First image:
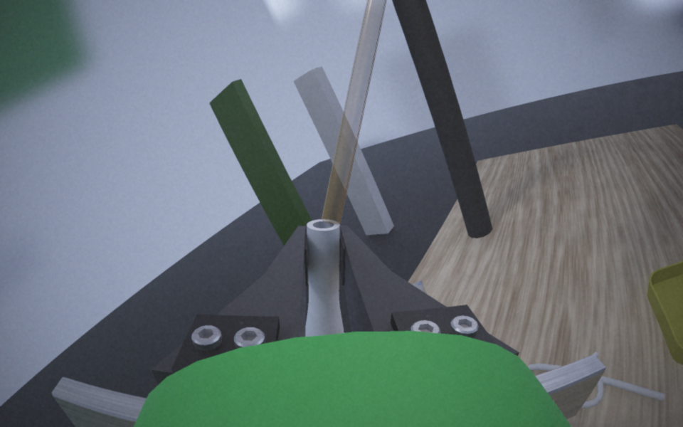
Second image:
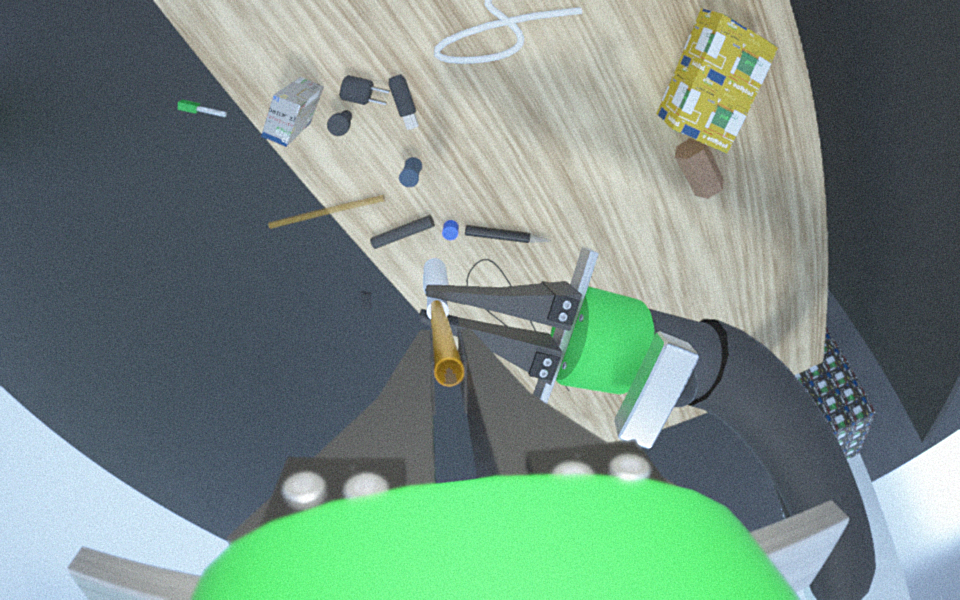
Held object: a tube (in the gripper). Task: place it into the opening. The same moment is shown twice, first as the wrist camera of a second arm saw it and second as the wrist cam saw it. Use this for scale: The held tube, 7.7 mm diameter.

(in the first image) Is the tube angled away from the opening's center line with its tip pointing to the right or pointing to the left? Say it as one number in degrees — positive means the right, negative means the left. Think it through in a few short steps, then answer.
Tip at (331, 221)
50 mm back along its center line: (356, 96)
If it were straight, that would be at (331, 93)
The difference has a component of 25.6 px to the right
At about 2.66 px/mm, that's 25.6 / 2.66 = 9.6 mm
Its back end leans asin(9.6 / 50) = 11° that way, so its tip points to the left
=> -11
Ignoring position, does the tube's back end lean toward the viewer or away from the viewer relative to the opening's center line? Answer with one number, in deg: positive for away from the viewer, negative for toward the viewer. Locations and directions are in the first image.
3
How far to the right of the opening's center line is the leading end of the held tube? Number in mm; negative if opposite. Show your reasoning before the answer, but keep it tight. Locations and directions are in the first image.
Tip at (331, 221), opening at (323, 224)
Gap along the axis ≈ 0.9 mm
Pushed straight in, it lands at (331, 223)
Its miss has a component of 7.7 px to the right
Scale that way ≈ 2.5 px/mm
Offset = 7.7 / 2.5 = 3.1 mm
=> 3.1
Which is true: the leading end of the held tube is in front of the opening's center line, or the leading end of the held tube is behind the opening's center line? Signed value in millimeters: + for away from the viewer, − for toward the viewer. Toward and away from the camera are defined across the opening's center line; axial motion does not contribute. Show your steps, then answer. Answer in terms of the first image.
The first image: tip at (331, 221), opening at (323, 224)
The second image: tip at (436, 306), opening at (437, 311)
Let g be the gap along the axis, d the offset away from the first image's camera, and s the offset to the right in the first image
s ≈ 3.1 mm
In the first image it looks 1.4 mm out along the axis: 0.94 g + 0.34 d = 1.4
In the second image it looks -0.4 mm across the axis (right is positive): -0.94 d + 0.35 s = -0.4
Solving: g = 0.9 mm, d = 1.6 mm
=> 1.6
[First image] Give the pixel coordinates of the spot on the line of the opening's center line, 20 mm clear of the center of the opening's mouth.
(323, 175)
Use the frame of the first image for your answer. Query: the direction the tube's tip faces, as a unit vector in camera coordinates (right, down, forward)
[-0.20, 0.95, 0.23]
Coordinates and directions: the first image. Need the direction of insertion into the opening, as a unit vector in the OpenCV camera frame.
[-0.01, 0.95, 0.30]
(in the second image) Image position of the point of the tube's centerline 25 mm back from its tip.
(437, 311)
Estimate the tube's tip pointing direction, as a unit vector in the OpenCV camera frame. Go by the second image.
[-0.10, -0.08, 0.99]
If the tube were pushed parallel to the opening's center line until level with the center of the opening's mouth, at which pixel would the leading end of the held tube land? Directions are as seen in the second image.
(436, 305)
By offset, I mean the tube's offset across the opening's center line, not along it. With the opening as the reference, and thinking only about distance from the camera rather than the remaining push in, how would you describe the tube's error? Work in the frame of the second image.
Closer to the camera than the target
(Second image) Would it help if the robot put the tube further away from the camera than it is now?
Yes
